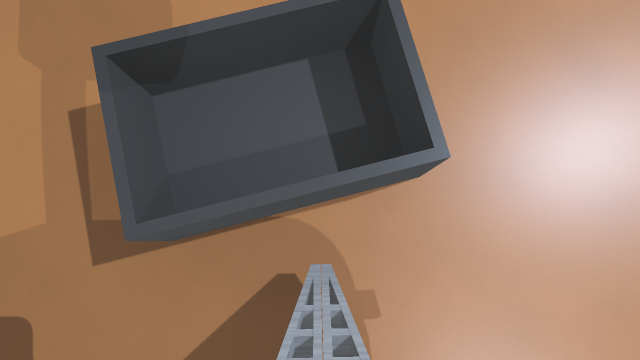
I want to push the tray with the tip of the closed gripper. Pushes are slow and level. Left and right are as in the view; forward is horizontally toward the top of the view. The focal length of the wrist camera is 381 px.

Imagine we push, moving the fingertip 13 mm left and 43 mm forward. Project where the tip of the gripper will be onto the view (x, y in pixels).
(286, 162)

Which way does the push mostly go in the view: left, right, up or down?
up

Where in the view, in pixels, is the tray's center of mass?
(275, 123)

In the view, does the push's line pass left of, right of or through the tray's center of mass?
Through it

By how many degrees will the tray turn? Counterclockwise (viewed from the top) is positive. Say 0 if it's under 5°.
0
